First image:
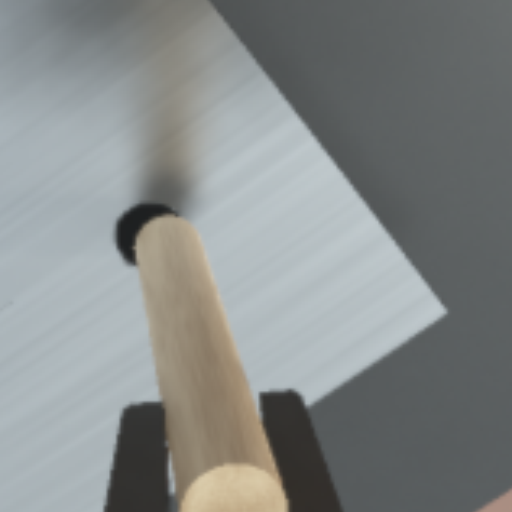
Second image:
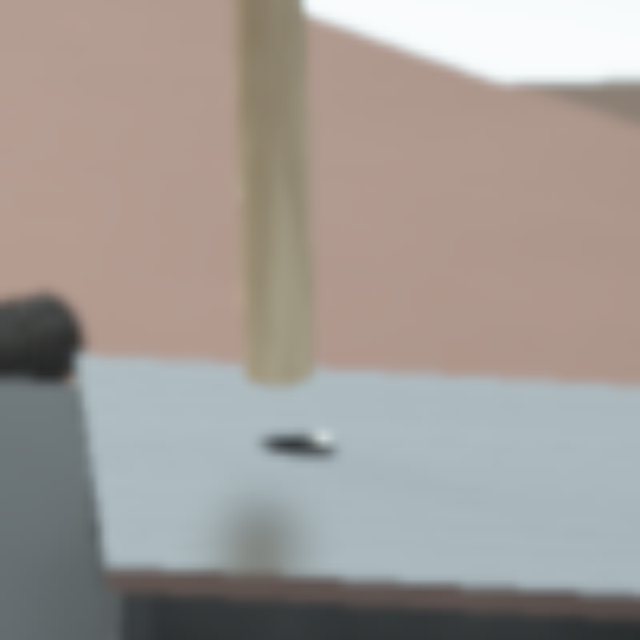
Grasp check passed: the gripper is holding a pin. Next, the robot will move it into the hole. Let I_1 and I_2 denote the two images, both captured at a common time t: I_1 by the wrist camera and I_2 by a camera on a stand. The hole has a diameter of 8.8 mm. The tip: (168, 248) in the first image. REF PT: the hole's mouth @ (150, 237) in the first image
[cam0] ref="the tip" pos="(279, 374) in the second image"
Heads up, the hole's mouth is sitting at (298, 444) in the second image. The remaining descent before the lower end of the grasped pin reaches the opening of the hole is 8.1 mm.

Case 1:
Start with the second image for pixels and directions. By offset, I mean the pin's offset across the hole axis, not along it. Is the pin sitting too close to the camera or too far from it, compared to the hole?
Too close

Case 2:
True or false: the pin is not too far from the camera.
True

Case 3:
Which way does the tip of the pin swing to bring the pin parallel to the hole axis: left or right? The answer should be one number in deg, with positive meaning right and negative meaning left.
-6.2

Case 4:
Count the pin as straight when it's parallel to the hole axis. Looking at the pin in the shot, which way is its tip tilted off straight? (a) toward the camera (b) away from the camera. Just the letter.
b

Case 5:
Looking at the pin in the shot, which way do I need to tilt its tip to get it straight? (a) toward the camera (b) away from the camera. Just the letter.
a

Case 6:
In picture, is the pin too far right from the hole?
No

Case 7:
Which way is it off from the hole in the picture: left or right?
Left

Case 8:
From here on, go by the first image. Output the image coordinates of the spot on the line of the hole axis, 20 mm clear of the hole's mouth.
(151, 308)

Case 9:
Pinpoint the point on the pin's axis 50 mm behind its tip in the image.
(207, 405)

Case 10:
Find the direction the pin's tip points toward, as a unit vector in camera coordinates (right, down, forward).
[0.00, -0.12, 0.99]

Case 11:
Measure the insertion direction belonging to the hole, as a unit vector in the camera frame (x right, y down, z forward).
[0.04, -0.24, 0.97]

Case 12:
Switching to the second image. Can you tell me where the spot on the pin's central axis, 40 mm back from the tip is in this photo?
(269, 20)

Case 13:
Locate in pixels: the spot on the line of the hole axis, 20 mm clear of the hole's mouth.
(314, 269)

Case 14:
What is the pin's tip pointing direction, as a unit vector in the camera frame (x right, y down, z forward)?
[0.05, 0.94, 0.33]

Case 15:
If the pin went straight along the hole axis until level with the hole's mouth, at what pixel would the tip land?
(273, 444)

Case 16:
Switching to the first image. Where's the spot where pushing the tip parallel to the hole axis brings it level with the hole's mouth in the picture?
(167, 221)

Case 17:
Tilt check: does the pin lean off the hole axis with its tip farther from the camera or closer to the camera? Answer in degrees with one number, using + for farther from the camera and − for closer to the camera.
7.3

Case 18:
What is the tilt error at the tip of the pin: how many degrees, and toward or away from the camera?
7.3° away from the camera
